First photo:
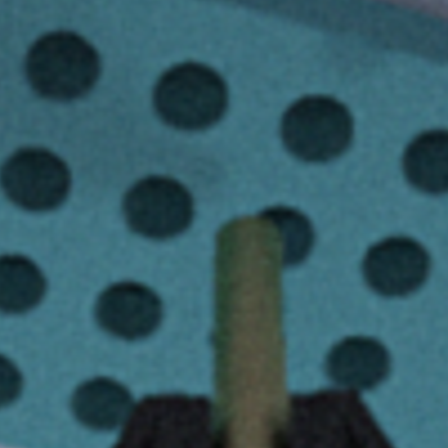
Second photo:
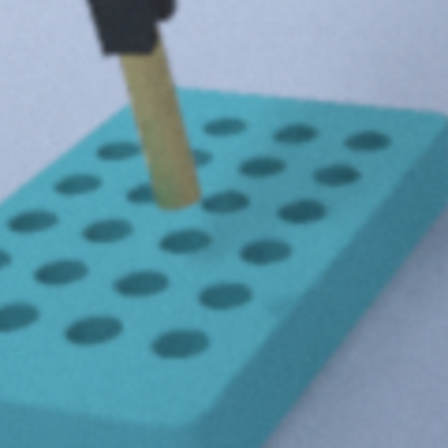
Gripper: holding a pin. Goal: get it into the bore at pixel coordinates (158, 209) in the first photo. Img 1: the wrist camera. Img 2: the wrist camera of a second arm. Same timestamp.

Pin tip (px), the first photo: [247, 242]
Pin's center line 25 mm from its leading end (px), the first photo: [250, 406]
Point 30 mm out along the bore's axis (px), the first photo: [147, 356]
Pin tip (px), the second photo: [180, 200]
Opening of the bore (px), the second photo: [186, 240]
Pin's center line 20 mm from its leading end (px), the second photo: [149, 81]
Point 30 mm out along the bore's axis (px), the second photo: [167, 67]
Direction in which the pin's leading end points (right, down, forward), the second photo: [0.19, 0.94, 0.30]
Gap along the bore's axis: 0.012 m
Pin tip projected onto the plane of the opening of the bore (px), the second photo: [187, 269]
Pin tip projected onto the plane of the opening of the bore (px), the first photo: [245, 190]

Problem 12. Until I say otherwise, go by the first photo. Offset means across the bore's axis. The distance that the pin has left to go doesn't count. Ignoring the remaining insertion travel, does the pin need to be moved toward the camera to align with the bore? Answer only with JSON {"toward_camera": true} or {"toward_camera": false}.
{"toward_camera": false}

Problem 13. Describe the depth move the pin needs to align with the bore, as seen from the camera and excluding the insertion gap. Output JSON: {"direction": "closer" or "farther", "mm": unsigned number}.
{"direction": "farther", "mm": 3}

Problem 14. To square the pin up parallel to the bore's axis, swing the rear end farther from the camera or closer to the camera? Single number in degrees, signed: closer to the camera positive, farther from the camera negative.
7.8

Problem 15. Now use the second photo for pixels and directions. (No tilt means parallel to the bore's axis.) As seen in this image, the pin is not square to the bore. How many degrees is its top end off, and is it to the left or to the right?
7.5 degrees, to the left

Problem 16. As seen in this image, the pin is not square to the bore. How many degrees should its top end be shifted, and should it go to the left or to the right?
7.5 degrees, to the right
